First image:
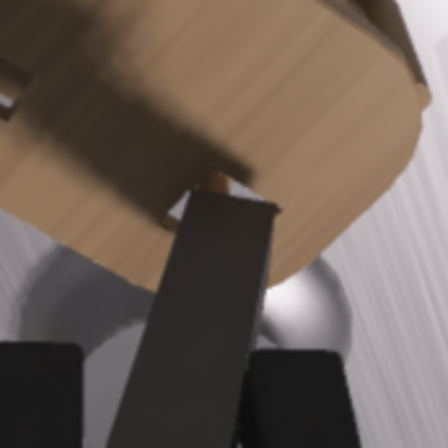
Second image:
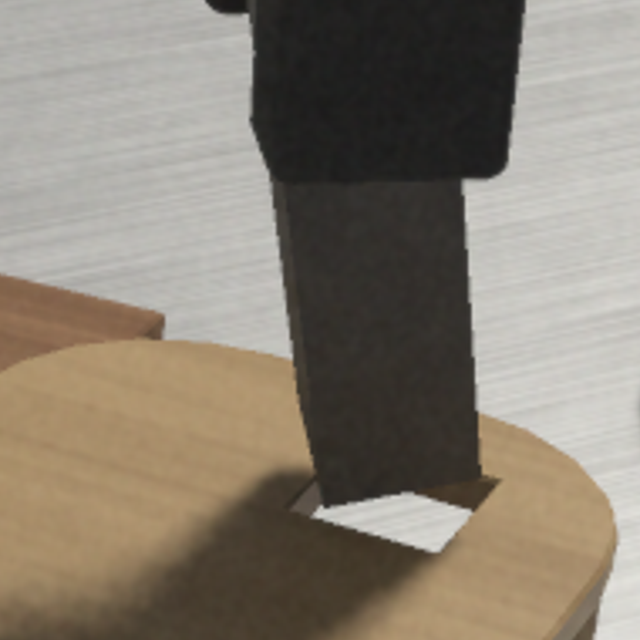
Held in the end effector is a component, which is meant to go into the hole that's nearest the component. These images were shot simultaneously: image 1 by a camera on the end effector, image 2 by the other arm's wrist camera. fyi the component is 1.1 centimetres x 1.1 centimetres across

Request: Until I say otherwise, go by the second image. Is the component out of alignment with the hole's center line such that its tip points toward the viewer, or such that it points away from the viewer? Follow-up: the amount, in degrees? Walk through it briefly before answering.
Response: If it were straight, the component would be seen about 62° from end-on
It's seen about 46° from end-on
Its tail end leans 62 - 46 = 16° toward the viewer, so its tip points away from the viewer
=> Away, 16 degrees

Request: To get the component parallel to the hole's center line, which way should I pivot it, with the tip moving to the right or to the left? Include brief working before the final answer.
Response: Tip at [388, 439]
20 mm back along its center line: [366, 214]
If it were straight, that would be at [419, 169]
The difference has a component of 46.5 px to the left
At about 15.39 px/mm, that's 46.5 / 15.39 = 3.0 mm
Its tail end leans asin(3.0 / 20) = 9° that way, so its tip points to the right
=> Left

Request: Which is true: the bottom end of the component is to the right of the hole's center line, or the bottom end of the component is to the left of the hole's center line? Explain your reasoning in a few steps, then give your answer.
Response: Tip at [388, 439], hole at [394, 493]
Gap along the axis ≈ 3.8 mm
Pushed straight in, it lands at [382, 487]
Its miss has a component of 11.8 px to the left
Scale that way ≈ 14.21 px/mm
Offset = 11.8 / 14.21 = 0.8 mm
=> Left

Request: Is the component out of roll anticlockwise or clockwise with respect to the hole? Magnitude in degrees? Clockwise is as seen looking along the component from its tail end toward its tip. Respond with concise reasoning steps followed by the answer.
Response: Across its tip, its midline runs from [310, 454] to [466, 424]
Matched to the hole, that would run from [316, 422] to [461, 456]
So it's rolled about 34° anticlockwise
=> Anticlockwise, 34 degrees

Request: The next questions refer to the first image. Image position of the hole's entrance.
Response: [219, 216]

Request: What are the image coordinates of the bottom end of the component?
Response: [229, 234]

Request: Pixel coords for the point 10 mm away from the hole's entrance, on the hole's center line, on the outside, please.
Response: [225, 274]

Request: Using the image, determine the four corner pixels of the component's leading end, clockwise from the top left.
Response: [190, 187], [276, 203], [268, 281], [183, 264]

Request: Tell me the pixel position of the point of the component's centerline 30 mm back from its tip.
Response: [192, 382]

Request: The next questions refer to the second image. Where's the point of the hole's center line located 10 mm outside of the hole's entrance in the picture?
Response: [409, 365]

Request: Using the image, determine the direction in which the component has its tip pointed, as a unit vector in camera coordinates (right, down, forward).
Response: [0.16, 0.60, 0.78]

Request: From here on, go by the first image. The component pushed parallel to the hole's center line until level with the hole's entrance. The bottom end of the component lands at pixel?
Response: [227, 213]
